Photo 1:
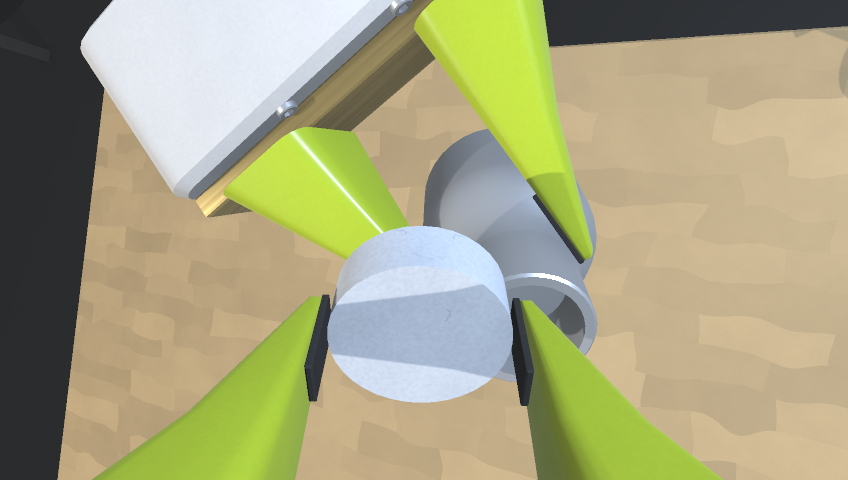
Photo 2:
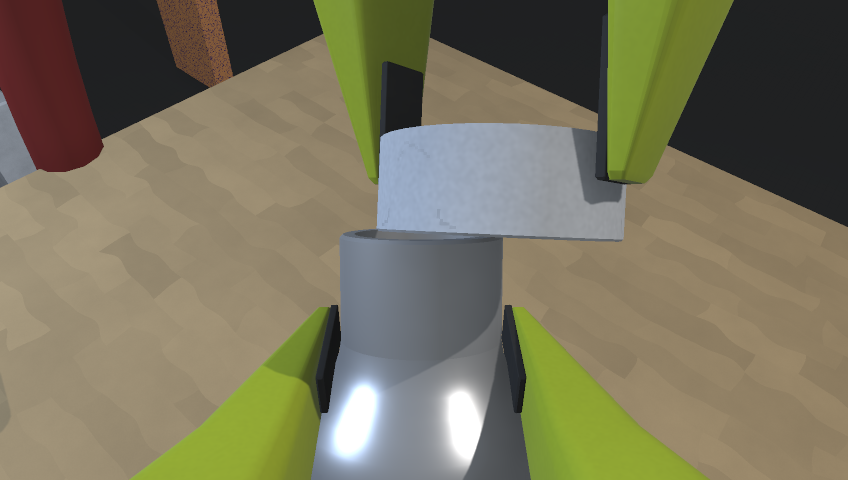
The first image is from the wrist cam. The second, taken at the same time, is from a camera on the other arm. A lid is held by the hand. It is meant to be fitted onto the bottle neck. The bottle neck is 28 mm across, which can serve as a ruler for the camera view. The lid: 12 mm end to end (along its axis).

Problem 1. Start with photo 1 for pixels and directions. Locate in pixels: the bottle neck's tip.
(527, 332)
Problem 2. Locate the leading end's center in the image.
(421, 296)
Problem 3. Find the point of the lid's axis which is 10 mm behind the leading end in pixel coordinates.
(420, 331)
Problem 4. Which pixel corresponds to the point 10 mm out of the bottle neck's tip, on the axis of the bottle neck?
(535, 366)
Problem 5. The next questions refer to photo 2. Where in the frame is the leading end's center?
(496, 235)
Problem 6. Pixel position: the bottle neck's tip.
(421, 233)
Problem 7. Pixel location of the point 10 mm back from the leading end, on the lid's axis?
(499, 161)
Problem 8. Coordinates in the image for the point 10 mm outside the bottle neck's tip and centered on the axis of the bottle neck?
(421, 174)
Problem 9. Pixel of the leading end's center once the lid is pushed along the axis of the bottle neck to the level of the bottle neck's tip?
(496, 246)
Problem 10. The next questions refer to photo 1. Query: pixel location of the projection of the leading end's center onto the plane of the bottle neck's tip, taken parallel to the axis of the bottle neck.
(421, 291)
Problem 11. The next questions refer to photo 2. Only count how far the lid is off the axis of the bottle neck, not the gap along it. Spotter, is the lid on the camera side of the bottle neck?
Yes
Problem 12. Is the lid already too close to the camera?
Yes
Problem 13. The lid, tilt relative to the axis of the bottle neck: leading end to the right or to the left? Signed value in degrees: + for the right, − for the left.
-2
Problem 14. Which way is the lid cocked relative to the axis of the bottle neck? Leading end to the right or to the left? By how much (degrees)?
left, 2°
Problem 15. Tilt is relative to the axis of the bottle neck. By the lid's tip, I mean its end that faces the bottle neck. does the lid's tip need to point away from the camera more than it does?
yes
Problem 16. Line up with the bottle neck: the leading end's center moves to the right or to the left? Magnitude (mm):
left, 11.4 mm
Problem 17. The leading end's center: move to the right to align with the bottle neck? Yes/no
no
